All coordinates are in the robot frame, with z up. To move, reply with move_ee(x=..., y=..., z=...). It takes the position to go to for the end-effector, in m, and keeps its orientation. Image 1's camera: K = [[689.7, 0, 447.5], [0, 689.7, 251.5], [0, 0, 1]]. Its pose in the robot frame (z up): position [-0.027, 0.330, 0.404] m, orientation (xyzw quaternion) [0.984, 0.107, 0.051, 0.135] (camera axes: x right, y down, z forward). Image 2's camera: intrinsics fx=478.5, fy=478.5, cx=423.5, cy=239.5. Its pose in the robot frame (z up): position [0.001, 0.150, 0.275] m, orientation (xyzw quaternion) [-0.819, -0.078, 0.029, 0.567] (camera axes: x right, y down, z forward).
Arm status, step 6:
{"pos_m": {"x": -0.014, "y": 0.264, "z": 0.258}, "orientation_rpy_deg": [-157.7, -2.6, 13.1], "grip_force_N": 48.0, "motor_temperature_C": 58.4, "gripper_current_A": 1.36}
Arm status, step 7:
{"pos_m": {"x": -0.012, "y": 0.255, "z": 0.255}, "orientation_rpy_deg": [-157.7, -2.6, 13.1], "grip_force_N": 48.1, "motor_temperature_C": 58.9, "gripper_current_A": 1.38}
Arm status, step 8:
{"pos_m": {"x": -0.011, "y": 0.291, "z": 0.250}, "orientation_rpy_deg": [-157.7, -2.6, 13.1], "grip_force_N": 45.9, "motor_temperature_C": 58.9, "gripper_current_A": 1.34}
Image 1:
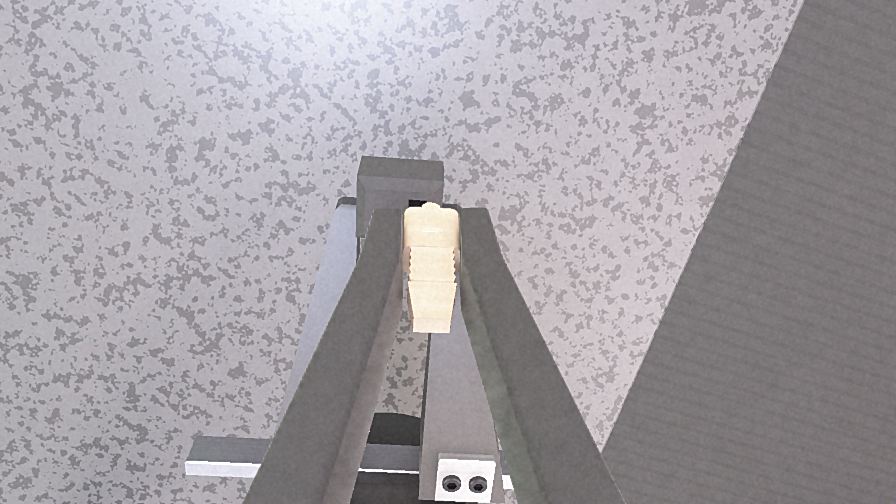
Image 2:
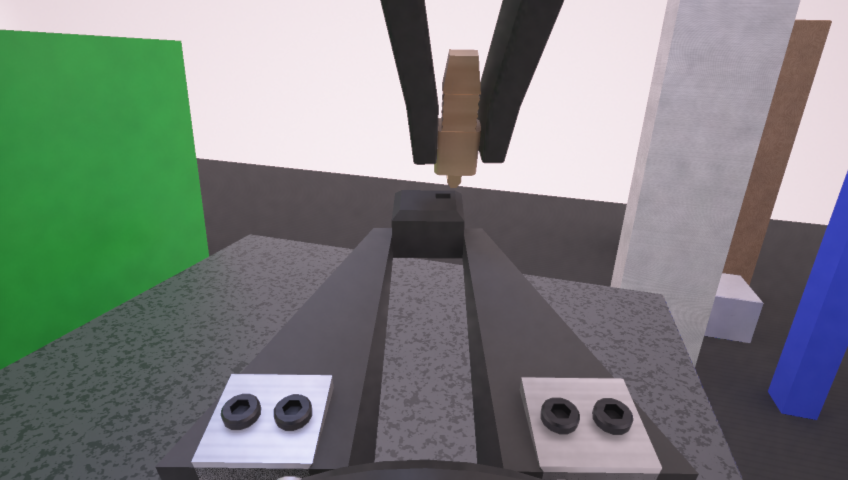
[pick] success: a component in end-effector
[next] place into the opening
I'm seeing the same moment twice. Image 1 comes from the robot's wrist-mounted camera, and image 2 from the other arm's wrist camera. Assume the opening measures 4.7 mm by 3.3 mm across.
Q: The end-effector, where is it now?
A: {"x": -0.011, "y": 0.291, "z": 0.250}
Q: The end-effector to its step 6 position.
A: move_ee(x=-0.014, y=0.264, z=0.258)
